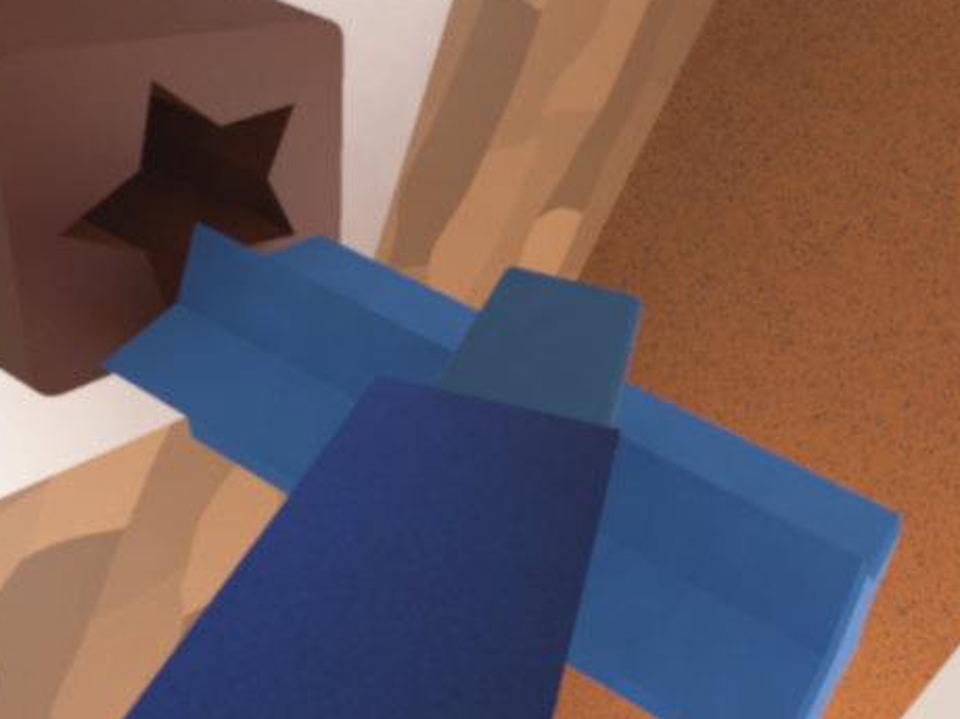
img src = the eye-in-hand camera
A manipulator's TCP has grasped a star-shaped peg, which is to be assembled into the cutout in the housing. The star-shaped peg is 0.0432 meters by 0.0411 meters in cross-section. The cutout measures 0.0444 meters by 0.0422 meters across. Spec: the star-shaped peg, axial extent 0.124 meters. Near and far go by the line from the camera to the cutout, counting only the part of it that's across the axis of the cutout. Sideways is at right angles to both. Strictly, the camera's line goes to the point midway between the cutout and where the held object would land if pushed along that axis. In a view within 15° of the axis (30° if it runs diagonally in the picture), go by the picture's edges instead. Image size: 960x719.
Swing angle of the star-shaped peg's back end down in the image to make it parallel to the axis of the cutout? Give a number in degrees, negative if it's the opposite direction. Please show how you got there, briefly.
Tip at (226, 320)
50 mm back along its center line: (439, 436)
If it were straight, that would be at (439, 436)
The difference has a component of 0.0 px down in the image
At about 6.35 px/mm, that's 0.0 / 6.35 = 0.0 mm
Its back end leans asin(0.0 / 50) = 0° that way
Answer: 0

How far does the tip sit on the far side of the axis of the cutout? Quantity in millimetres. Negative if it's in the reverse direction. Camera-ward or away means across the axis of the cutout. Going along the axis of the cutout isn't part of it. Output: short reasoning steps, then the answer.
Tip at (226, 320), cutout at (202, 196)
Gap along the axis ≈ 4.9 mm
Pushed straight in, it lands at (207, 310)
Its miss has a component of 70.4 px farther from the camera
Scale that way ≈ 4.57 px/mm
Offset = 70.4 / 4.57 = 15.4 mm
Answer: +15.4

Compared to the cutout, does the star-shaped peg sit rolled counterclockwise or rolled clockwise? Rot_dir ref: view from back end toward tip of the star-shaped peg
Clockwise
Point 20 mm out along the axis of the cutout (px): (286, 237)
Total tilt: 0°
